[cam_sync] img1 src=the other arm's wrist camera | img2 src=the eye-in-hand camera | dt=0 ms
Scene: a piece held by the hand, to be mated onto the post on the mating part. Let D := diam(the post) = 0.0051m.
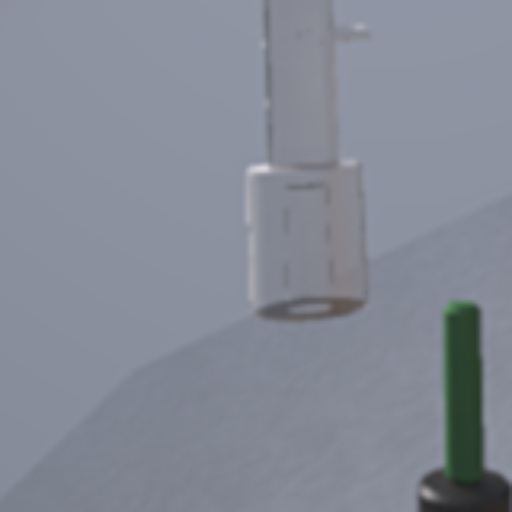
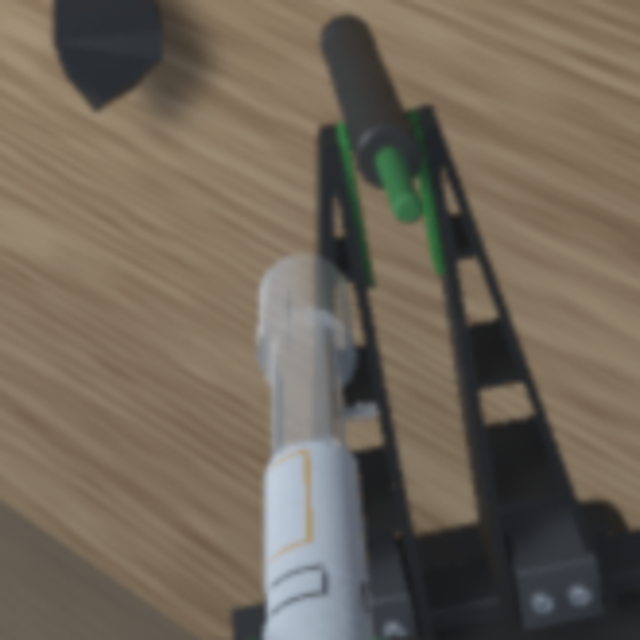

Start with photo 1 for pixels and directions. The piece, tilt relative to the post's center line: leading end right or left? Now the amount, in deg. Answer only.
3.4 degrees right
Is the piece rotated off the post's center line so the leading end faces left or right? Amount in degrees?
3.4 degrees right
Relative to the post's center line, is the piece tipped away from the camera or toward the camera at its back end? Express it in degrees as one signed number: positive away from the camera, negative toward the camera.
+0.8
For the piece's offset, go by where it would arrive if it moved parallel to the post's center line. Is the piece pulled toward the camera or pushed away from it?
pulled
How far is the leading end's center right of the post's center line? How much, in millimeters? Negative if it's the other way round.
-19
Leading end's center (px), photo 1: (310,308)
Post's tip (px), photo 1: (461,302)
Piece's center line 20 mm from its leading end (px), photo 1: (304,137)
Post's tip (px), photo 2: (408,211)
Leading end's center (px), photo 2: (304,297)
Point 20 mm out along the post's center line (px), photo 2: (431,272)
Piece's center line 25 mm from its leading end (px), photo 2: (308,388)
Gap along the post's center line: 1 mm
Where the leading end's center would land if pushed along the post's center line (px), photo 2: (303,293)
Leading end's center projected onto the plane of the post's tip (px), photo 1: (309,320)
